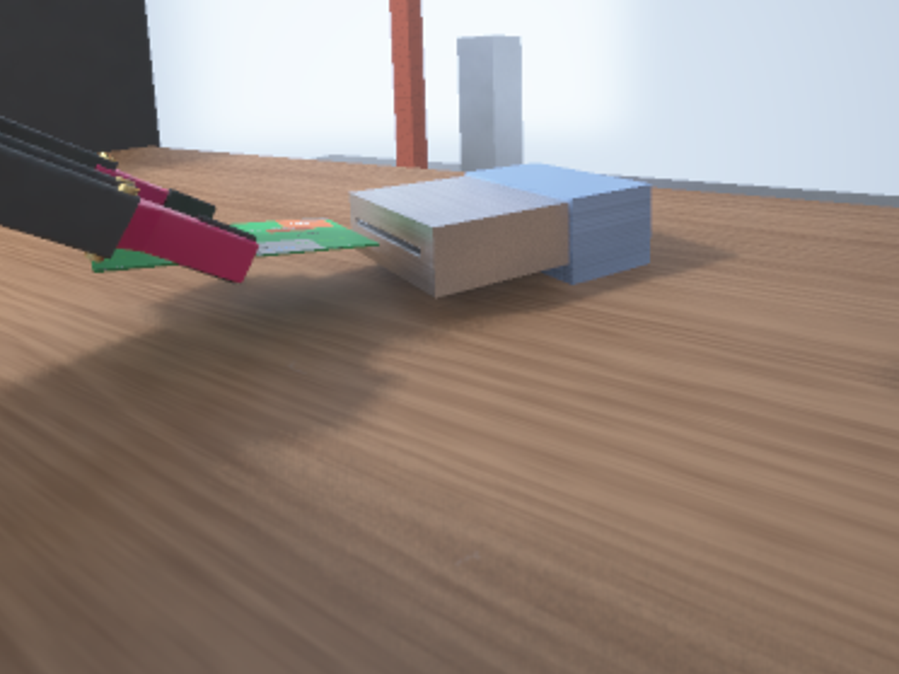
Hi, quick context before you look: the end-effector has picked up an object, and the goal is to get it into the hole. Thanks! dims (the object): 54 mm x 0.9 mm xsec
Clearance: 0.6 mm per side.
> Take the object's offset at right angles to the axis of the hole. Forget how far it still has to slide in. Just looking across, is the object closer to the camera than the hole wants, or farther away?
farther away

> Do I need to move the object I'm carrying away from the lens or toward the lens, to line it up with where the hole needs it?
I need to move it toward the lens.

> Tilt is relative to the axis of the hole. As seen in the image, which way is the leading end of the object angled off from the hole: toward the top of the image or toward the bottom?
bottom

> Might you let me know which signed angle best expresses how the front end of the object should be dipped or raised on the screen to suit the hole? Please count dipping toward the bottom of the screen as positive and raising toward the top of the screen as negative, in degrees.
-5°

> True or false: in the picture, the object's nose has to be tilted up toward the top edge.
True

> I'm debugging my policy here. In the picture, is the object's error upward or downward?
Upward

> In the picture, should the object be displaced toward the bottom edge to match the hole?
Yes

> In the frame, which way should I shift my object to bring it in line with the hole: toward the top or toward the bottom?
bottom
